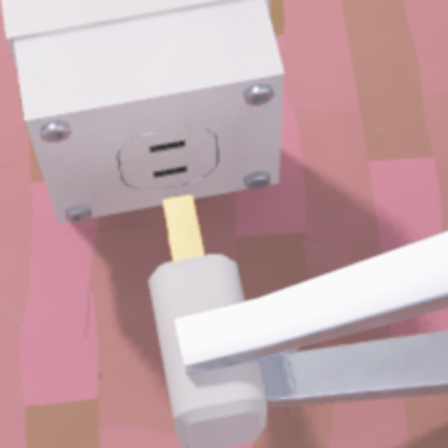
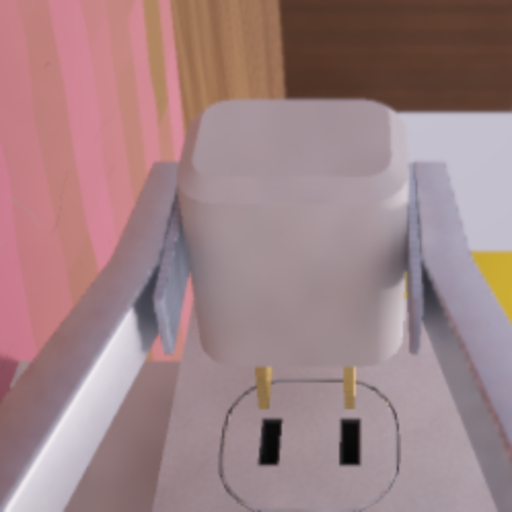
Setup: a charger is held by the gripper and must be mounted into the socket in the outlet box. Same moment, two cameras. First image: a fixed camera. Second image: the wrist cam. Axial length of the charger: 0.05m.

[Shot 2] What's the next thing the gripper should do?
It's lined up and straight, so push it straight in.
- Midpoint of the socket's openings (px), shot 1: x=168, y=159
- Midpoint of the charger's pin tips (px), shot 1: x=178, y=209
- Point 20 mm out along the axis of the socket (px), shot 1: x=184, y=239
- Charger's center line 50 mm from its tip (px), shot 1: x=222, y=430
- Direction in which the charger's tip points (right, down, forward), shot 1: [-0.17, -0.85, 0.49]
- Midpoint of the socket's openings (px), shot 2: x=310, y=441
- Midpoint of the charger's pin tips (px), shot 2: x=307, y=392
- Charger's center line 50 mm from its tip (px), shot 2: x=294, y=139
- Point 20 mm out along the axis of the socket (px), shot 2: x=306, y=362
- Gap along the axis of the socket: 12.7 mm
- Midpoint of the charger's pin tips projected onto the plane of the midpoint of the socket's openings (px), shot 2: x=310, y=441
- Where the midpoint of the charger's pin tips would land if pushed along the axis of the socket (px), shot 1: x=168, y=159
